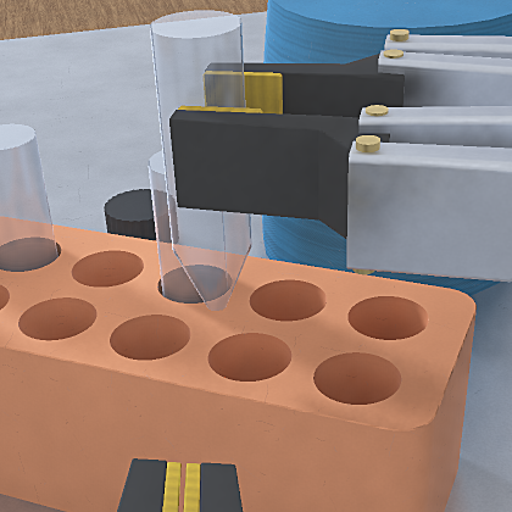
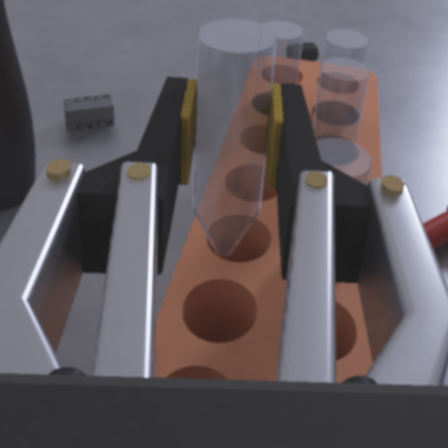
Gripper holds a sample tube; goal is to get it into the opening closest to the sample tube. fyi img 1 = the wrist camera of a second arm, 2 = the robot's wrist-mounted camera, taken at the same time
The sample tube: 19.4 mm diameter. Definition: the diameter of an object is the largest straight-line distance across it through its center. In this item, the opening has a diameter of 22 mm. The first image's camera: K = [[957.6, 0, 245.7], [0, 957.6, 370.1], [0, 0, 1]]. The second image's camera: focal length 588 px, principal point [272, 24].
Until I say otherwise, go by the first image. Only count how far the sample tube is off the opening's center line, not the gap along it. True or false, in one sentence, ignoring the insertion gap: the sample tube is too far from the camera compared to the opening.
True, it is too far from the camera.

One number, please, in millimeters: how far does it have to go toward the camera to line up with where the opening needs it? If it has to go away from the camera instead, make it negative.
+2 mm

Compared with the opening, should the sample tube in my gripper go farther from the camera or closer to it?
It should go closer to the camera.

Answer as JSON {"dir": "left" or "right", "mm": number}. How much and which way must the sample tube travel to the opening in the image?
{"dir": "right", "mm": 8}

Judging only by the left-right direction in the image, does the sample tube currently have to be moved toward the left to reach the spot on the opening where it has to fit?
No

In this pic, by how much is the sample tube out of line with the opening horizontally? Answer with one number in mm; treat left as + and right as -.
+8 mm
